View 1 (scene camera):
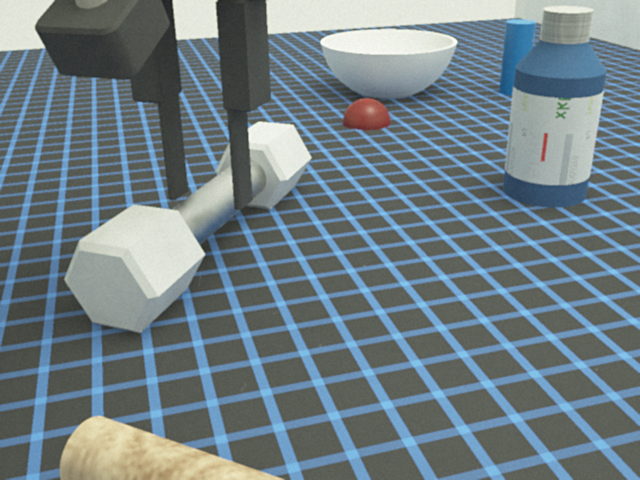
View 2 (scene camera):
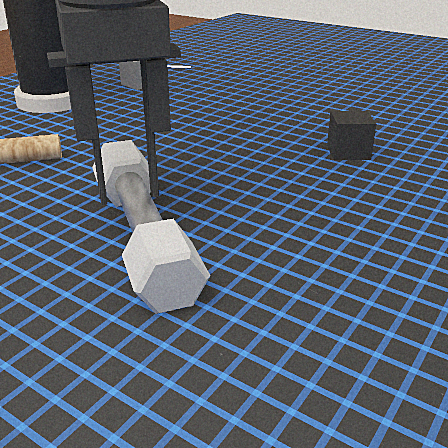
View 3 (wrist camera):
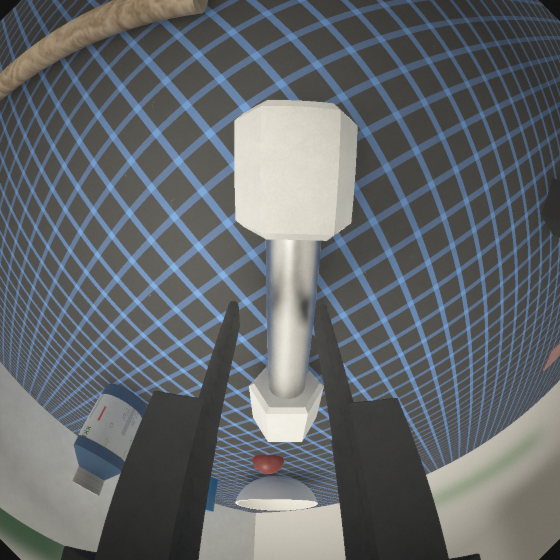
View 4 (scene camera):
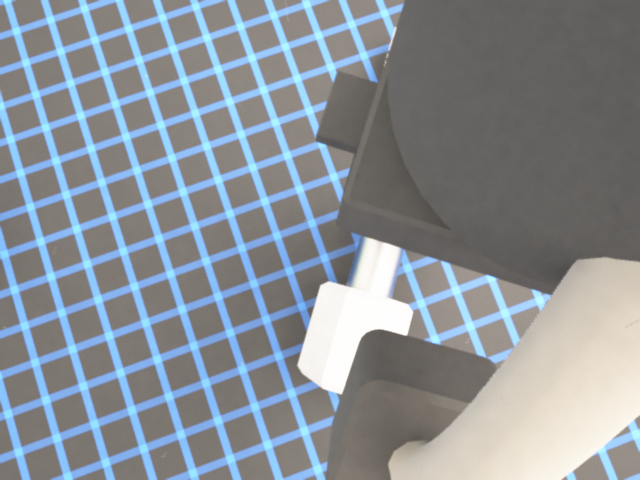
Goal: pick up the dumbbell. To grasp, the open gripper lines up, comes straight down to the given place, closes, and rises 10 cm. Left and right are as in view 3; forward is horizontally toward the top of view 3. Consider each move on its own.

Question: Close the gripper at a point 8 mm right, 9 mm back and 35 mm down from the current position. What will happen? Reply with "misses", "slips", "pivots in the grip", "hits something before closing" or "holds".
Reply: hits something before closing

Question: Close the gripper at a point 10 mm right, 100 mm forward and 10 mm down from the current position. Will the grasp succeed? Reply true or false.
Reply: false

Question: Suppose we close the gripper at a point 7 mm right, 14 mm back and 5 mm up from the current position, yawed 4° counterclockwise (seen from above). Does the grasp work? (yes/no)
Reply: no

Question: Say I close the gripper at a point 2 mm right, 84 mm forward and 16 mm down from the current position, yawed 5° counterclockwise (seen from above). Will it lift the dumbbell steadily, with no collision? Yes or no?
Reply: No

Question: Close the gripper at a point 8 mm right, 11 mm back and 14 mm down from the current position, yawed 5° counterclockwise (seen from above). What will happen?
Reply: It's held firmly, and lifts cleanly.

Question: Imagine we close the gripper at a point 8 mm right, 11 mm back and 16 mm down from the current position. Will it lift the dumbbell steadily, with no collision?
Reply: Yes.

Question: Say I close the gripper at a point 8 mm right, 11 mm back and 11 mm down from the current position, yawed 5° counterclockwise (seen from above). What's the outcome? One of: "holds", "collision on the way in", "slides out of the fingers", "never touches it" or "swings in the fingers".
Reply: holds

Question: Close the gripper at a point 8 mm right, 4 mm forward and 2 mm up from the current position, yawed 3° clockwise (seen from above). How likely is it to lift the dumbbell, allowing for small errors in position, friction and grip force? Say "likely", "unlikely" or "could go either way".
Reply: unlikely
